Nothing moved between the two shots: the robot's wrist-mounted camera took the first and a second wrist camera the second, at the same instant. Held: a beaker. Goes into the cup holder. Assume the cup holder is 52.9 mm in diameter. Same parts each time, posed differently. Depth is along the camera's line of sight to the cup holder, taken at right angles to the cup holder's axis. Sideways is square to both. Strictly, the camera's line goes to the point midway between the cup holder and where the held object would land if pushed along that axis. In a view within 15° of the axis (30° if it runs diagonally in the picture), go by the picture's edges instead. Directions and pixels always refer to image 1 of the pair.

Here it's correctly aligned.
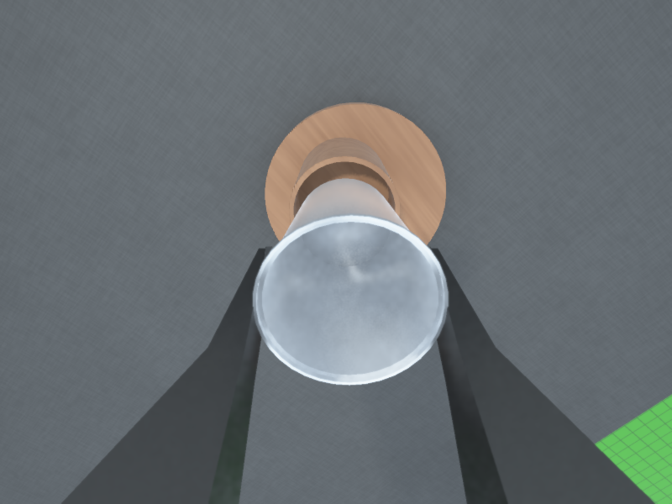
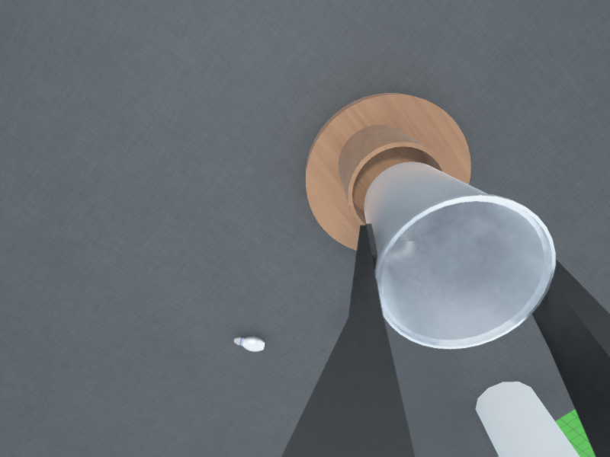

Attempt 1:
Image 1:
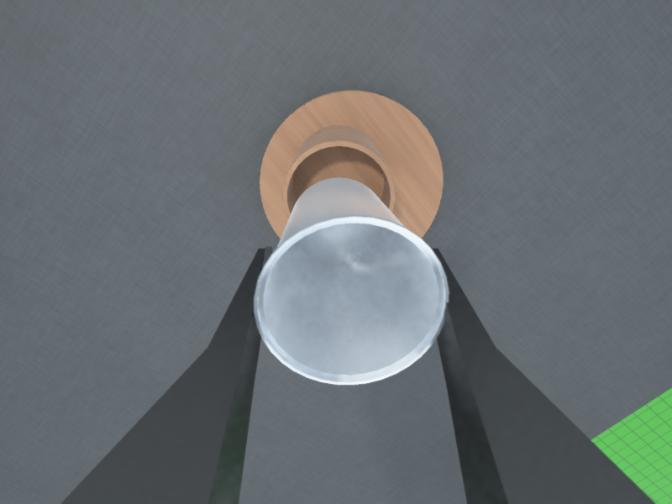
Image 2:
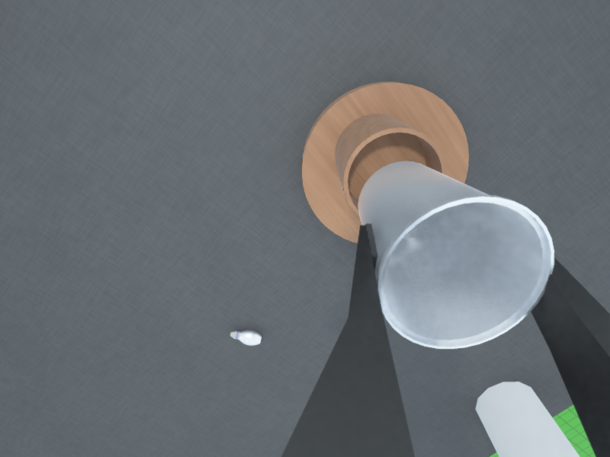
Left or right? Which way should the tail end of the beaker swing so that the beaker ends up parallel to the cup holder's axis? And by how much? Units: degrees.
3 degrees left
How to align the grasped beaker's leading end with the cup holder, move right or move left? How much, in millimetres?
0.6 mm right

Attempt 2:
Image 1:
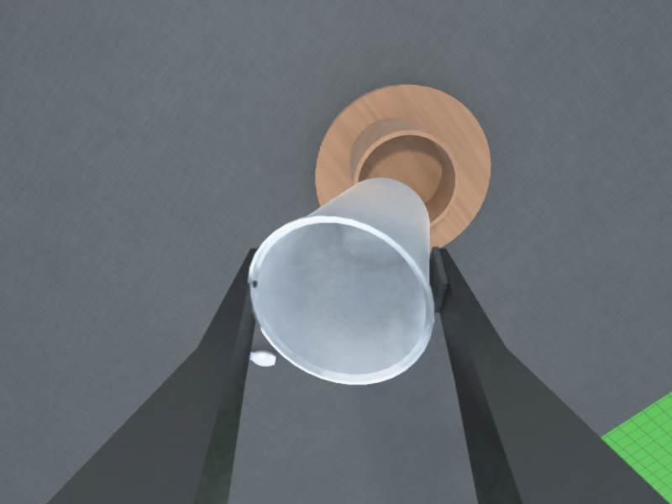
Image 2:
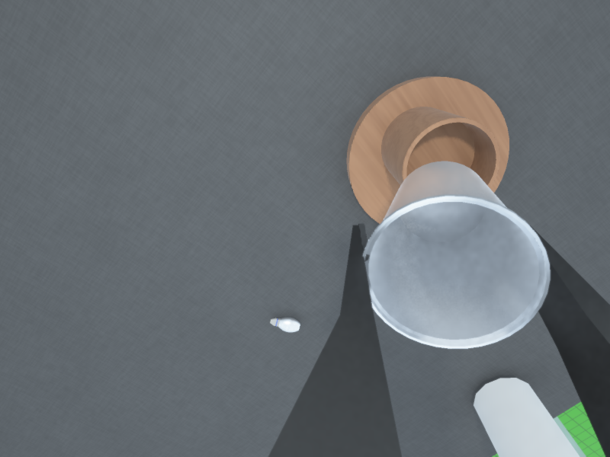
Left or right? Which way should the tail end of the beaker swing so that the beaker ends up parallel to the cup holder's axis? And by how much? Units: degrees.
15 degrees right
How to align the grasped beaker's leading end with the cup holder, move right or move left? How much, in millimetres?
19.7 mm right

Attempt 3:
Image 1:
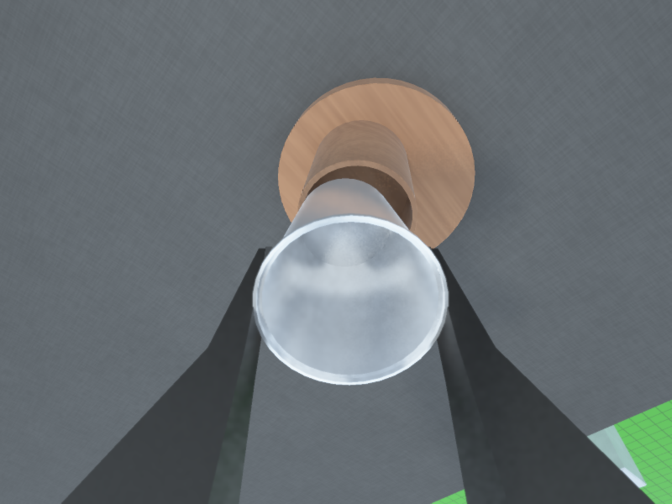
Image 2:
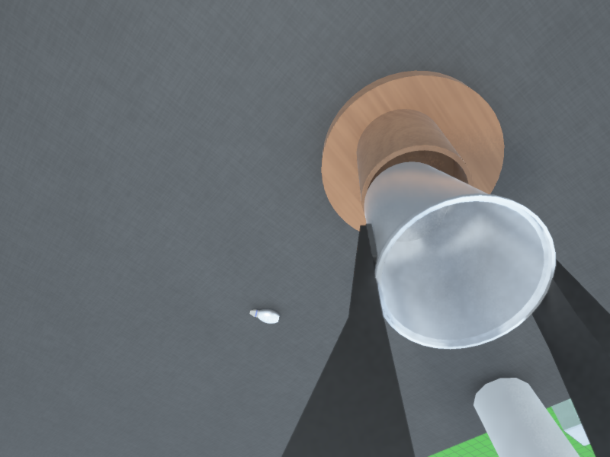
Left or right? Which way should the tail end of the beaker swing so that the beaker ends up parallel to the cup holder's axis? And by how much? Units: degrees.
4 degrees left
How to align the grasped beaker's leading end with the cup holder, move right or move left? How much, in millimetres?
5.2 mm right
